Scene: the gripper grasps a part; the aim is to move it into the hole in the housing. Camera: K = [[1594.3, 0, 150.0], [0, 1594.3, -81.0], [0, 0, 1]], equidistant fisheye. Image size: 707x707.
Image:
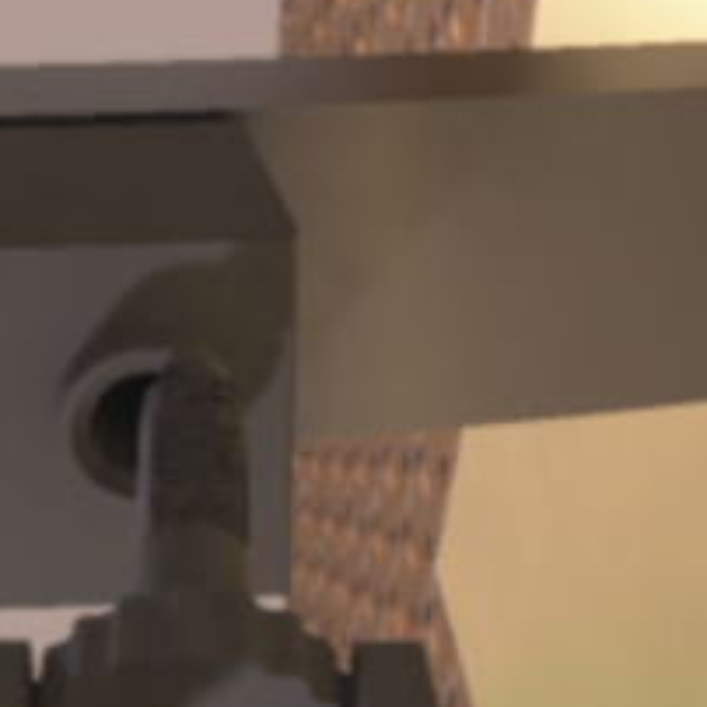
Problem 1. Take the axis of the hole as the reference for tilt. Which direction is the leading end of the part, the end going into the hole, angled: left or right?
right
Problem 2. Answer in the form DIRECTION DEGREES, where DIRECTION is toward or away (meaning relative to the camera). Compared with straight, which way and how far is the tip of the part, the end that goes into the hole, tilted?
toward 7
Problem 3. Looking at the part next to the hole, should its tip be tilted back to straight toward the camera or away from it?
Its tip should be tilted back away from the camera.
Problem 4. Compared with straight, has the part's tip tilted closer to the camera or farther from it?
Closer to the camera.
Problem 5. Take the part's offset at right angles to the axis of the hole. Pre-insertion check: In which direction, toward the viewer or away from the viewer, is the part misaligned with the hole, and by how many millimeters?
Toward the viewer, 2.1 mm
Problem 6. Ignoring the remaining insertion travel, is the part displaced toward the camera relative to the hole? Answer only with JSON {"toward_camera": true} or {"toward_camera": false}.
{"toward_camera": true}
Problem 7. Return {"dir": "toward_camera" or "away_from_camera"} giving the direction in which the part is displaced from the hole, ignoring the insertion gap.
{"dir": "toward_camera"}
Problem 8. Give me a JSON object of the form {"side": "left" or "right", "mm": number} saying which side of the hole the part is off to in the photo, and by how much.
{"side": "right", "mm": 4.8}
